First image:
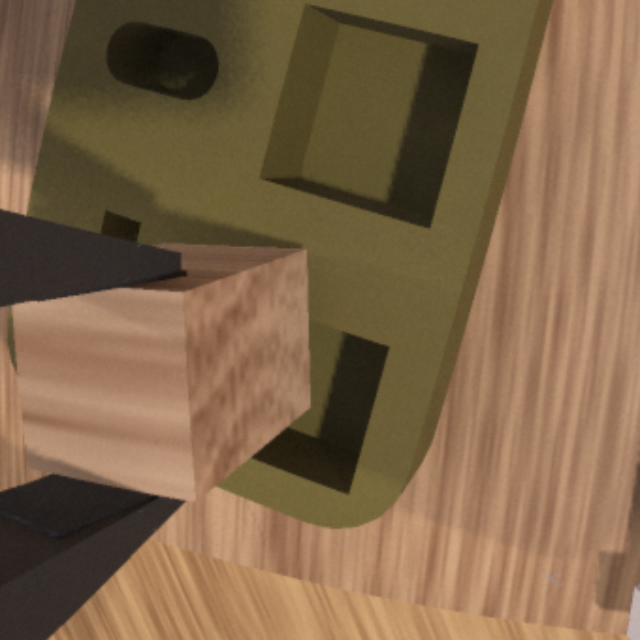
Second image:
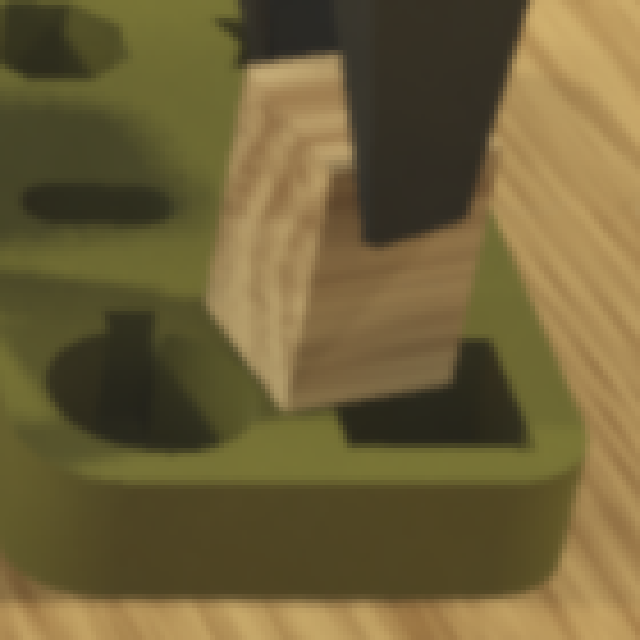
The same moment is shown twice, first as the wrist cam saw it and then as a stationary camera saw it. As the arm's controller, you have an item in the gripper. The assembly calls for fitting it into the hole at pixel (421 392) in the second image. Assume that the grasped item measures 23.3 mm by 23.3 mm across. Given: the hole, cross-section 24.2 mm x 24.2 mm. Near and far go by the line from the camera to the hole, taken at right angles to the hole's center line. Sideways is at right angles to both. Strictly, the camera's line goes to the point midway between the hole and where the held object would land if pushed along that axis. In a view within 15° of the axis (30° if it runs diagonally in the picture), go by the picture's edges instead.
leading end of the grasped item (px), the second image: (326, 343)
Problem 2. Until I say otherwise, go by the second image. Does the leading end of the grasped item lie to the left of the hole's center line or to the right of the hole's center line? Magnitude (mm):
left, 12.9 mm
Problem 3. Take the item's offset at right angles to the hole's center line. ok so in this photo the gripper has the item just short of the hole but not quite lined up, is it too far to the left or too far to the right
too far to the left
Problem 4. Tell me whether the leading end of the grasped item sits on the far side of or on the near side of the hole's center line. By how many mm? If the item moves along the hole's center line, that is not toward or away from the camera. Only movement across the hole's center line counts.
far side, 4.4 mm
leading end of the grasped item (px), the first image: (234, 324)
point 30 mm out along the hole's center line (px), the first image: (201, 457)
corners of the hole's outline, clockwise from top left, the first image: (238, 295), (389, 346), (348, 495), (205, 439)
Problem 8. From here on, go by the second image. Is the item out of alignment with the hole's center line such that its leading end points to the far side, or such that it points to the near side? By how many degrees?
far side, 2°
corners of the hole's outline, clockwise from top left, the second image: (308, 337), (491, 339), (537, 449), (347, 448)
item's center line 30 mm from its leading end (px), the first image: (126, 375)
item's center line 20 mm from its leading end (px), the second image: (352, 214)
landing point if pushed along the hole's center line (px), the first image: (239, 322)
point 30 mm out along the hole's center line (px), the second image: (461, 191)
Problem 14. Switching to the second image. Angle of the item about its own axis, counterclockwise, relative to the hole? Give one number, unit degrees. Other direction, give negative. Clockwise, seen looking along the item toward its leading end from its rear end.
+15
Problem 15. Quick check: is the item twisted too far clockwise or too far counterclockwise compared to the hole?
counterclockwise
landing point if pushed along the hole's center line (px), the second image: (324, 354)
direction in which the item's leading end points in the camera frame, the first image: [0.25, -0.03, 0.97]
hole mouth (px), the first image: (292, 396)
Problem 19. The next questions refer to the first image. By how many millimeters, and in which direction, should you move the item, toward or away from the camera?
2.0 mm toward the camera
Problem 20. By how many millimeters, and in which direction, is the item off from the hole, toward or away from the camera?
2.0 mm away from the camera
